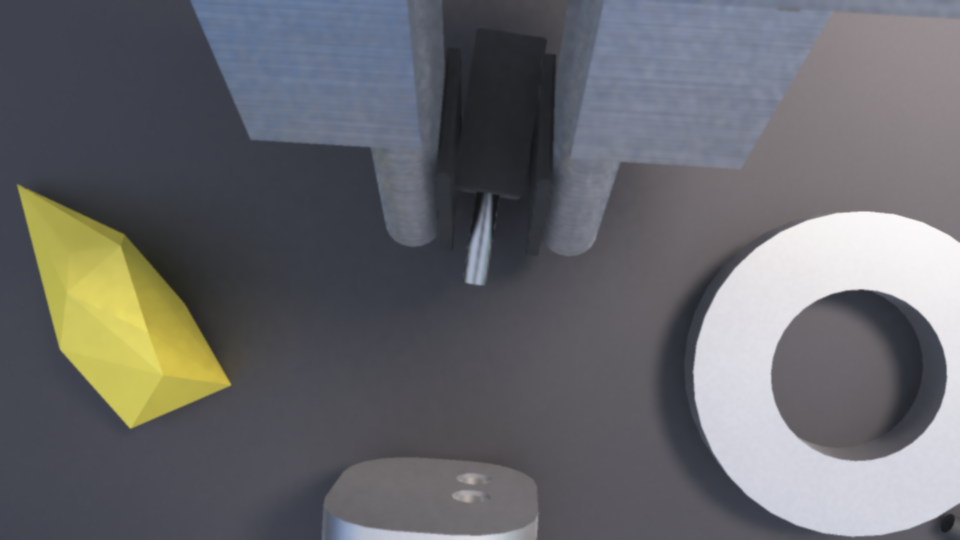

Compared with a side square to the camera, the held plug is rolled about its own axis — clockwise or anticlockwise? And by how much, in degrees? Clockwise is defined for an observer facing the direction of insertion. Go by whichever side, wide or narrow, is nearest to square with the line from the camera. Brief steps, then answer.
Across its tip, its midline runs from [464, 279] to [485, 282]
Square to the camera, that would run from [464, 279] to [485, 282]
So it's rolled about 0°
Answer: 0°

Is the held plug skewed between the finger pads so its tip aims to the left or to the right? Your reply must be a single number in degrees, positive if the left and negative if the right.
5

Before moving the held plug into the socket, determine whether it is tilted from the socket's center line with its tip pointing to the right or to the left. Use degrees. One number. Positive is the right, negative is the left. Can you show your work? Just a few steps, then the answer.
Tip at [474, 280]
30 mm back along its center line: [508, 63]
If it were straight, that would be at [487, 61]
The difference has a component of 20.2 px to the right
At about 7.34 px/mm, that's 20.2 / 7.34 = 2.8 mm
Its rear end leans asin(2.8 / 30) = 5° that way, so its tip points to the left
Answer: -5

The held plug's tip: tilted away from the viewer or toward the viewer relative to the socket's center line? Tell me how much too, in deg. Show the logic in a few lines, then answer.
Tip at [474, 280]
30 mm back along its center line: [508, 63]
If it were straight, that would be at [487, 61]
The difference has a component of 0.3 px toward the viewer
At about 1.35 px/mm, that's 0.3 / 1.35 = 0.2 mm
Its rear end leans asin(0.2 / 30) = 0° that way
Answer: 0°
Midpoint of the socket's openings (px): [472, 487]
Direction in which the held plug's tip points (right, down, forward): [-0.15, 0.99, 0.06]
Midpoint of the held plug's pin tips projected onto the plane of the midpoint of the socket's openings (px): [462, 486]
